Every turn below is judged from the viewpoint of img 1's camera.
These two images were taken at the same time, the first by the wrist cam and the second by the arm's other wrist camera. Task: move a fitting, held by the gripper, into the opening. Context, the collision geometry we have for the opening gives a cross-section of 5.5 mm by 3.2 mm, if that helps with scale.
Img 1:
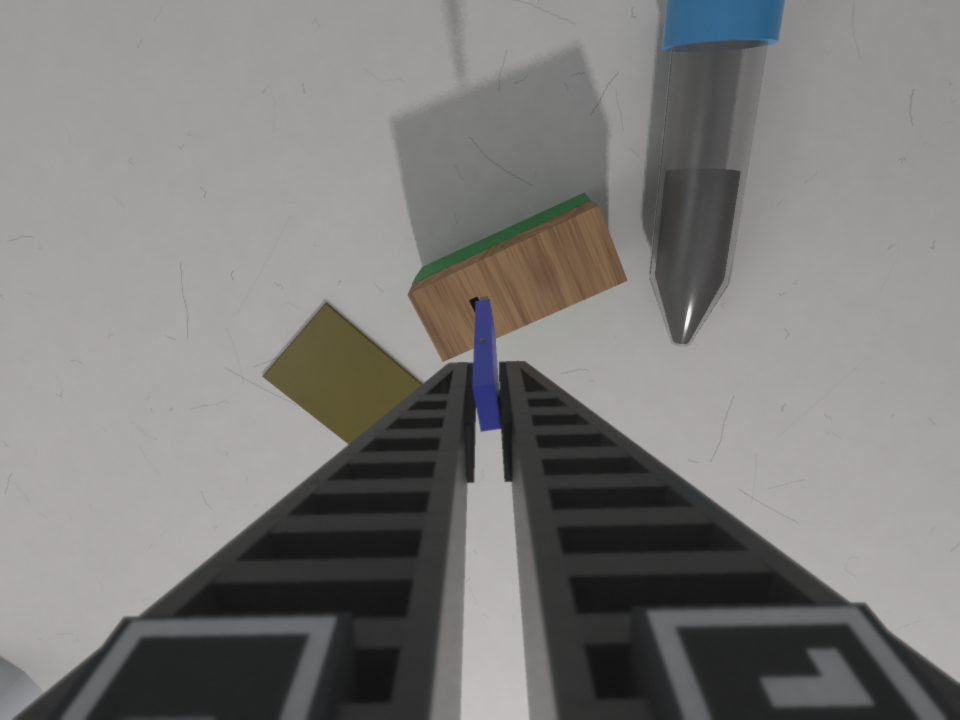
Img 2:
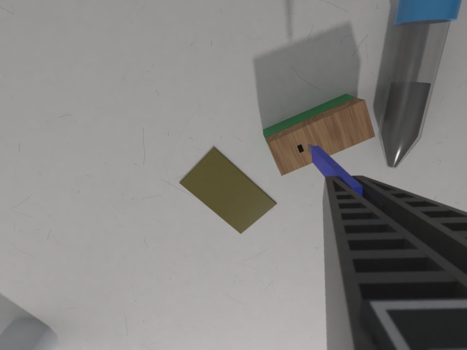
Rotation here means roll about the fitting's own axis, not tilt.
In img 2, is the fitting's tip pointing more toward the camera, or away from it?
away
